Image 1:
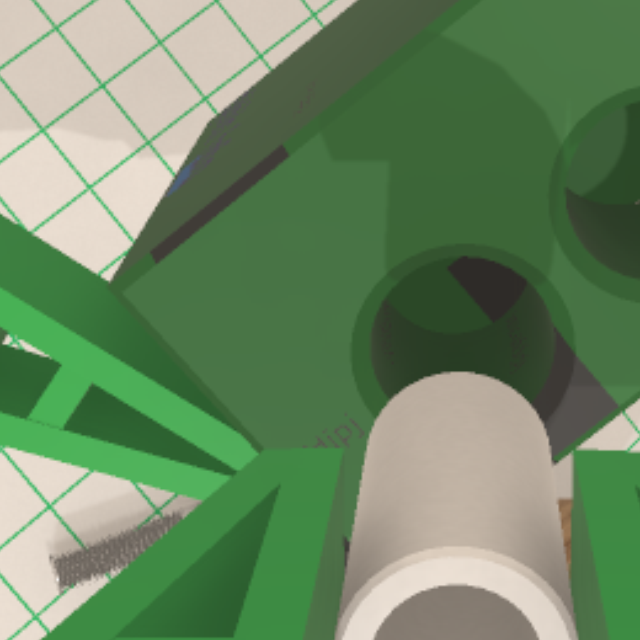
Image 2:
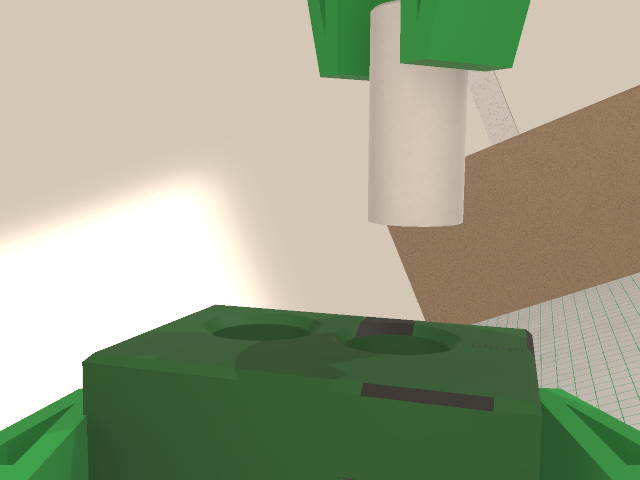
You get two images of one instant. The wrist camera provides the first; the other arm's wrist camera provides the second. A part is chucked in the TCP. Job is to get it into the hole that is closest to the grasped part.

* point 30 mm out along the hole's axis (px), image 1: [480, 508]
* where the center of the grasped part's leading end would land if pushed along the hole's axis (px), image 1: [451, 375]
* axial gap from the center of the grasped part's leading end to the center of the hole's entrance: 1.76 cm
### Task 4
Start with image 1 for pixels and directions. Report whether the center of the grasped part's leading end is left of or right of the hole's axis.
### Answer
left
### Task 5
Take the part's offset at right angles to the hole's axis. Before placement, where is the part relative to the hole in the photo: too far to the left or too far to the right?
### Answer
It's too far to the left.
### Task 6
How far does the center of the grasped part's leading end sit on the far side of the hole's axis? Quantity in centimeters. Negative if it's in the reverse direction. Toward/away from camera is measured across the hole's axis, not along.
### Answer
0.20
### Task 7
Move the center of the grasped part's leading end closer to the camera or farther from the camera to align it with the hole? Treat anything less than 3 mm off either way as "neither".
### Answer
neither
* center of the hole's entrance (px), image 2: [396, 337]
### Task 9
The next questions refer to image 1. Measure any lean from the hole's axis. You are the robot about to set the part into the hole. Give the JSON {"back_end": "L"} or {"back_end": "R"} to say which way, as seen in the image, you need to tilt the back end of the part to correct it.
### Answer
{"back_end": "R"}
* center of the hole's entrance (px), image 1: [463, 352]
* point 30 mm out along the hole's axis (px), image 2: [401, 136]
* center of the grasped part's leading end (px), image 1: [458, 461]
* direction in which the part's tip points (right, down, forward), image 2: [0.00, 0.99, 0.15]
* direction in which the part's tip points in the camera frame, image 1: [-0.02, -0.15, 0.99]
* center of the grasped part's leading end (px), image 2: [414, 220]
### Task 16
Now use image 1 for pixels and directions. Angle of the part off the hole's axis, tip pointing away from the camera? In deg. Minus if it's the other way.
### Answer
3
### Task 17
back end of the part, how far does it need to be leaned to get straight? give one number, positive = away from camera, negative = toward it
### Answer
+3°
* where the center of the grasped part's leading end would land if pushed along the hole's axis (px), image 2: [411, 336]
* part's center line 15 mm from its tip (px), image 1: [457, 548]
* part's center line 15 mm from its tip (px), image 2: [417, 118]
